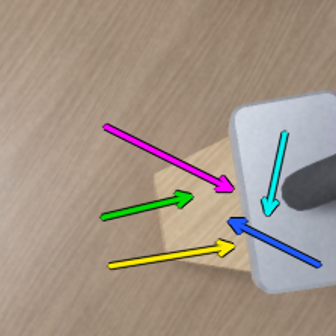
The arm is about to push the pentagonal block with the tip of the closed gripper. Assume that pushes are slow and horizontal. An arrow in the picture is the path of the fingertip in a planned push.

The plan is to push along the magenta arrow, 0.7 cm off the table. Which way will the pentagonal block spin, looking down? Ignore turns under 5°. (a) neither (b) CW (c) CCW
b
